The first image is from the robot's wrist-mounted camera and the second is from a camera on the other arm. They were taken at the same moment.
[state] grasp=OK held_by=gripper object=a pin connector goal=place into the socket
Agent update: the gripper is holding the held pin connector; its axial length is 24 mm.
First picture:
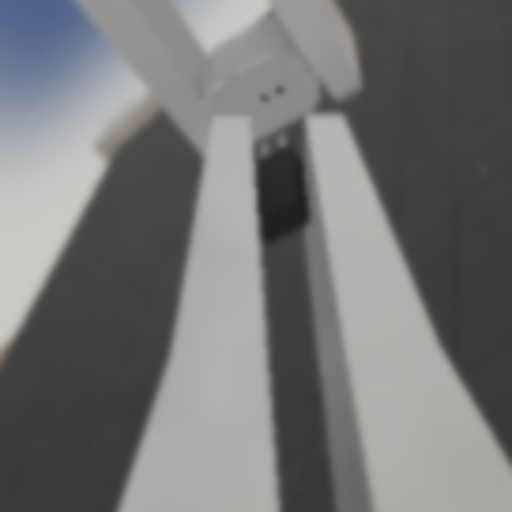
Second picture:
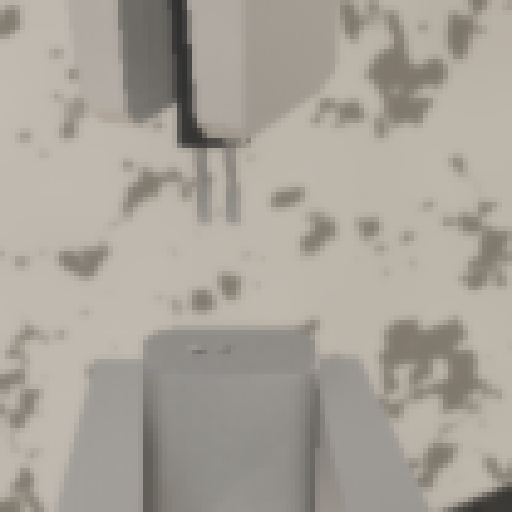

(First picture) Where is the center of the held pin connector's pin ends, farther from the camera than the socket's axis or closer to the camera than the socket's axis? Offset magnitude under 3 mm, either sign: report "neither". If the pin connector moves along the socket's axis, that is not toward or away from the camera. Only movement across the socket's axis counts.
neither
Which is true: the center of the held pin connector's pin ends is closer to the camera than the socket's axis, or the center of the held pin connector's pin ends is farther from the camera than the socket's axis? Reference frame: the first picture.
farther
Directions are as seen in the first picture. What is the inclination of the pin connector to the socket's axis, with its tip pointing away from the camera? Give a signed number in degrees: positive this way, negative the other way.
+2
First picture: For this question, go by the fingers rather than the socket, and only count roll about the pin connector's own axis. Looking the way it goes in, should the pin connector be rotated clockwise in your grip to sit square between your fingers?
Yes
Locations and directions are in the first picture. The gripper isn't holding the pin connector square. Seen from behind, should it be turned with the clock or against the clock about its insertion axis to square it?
It should be turned with the clock.
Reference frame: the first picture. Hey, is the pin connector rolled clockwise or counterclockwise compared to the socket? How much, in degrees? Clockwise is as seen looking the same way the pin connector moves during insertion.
Hard to tell from this view: probably between 13° clockwise and 24° counterclockwise. I'd look again from closer, or from another side.
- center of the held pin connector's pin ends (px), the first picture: (273, 140)
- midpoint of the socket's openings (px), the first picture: (272, 95)
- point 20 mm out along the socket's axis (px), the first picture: (270, 158)
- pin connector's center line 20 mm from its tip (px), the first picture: (280, 207)
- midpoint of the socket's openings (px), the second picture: (211, 350)
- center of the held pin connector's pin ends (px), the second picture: (218, 222)
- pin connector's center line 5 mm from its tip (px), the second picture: (216, 168)
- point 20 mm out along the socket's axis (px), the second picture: (214, 136)
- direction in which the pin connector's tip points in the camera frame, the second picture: [0.06, 0.97, 0.25]
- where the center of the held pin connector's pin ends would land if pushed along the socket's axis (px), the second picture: (217, 343)
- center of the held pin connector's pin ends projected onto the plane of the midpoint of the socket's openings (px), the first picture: (274, 105)
